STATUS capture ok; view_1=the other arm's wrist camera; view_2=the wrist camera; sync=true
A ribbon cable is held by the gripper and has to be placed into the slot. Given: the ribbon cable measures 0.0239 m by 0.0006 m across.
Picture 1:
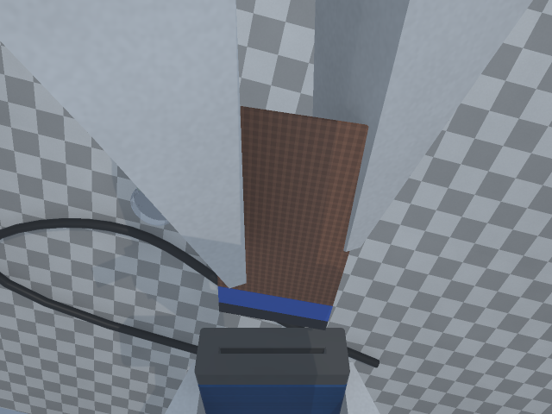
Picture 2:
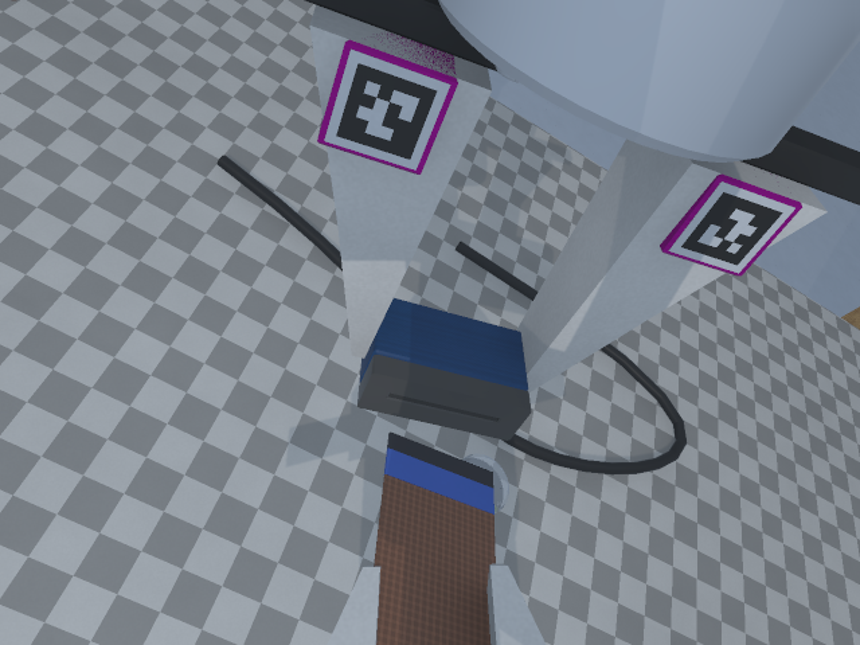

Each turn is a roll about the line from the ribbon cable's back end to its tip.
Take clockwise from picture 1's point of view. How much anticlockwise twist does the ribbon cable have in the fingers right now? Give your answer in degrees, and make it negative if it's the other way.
-30

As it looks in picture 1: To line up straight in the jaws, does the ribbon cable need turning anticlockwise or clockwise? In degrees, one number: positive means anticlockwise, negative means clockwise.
30

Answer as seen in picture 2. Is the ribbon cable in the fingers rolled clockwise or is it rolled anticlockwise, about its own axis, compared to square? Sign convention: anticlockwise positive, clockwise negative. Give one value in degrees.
-30

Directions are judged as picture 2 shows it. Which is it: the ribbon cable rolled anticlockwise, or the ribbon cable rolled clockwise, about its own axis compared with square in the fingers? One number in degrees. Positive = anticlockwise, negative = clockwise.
-30
